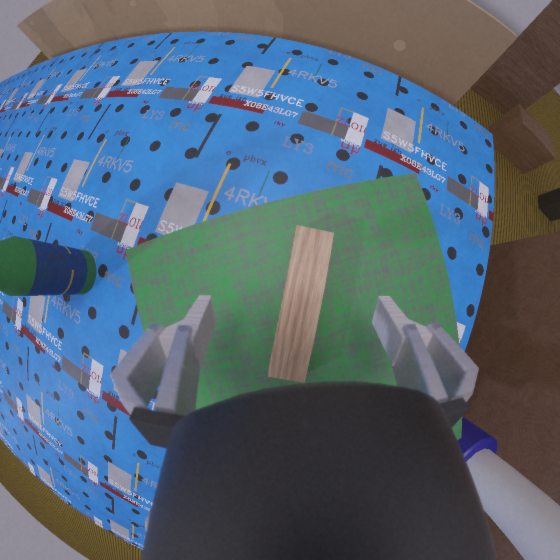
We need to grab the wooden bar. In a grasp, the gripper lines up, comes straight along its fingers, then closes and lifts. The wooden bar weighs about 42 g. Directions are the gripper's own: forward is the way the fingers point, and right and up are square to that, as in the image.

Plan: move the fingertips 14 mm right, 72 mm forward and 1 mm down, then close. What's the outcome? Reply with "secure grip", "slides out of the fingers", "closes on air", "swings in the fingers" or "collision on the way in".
secure grip
